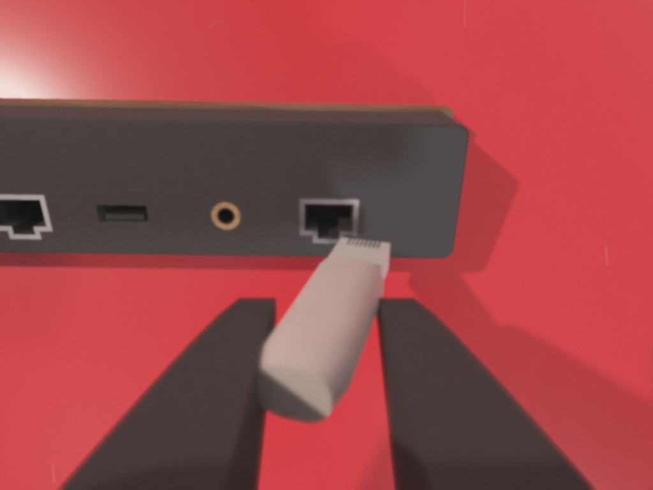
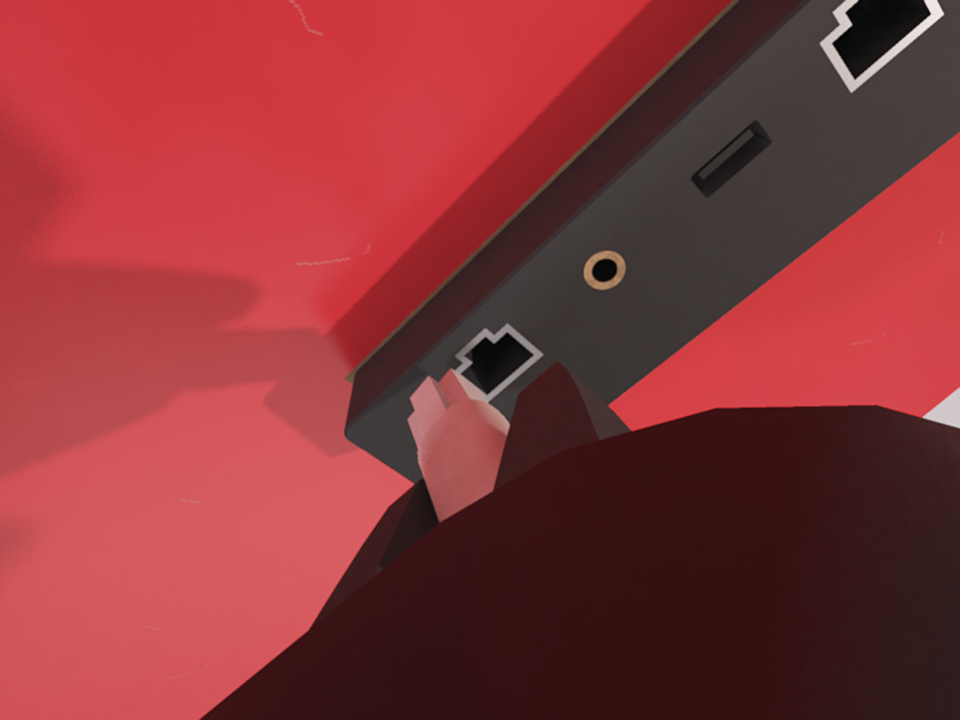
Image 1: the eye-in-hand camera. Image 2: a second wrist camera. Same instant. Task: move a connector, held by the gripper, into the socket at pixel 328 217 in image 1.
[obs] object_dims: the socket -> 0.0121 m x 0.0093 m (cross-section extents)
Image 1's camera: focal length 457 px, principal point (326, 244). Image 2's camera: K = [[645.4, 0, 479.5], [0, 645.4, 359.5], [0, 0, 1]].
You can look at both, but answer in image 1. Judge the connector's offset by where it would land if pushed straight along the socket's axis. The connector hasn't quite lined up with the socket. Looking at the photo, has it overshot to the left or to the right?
It has overshot to the right.

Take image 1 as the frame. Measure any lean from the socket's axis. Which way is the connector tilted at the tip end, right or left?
Right

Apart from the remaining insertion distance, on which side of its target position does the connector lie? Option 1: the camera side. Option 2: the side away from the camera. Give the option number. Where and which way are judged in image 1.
2
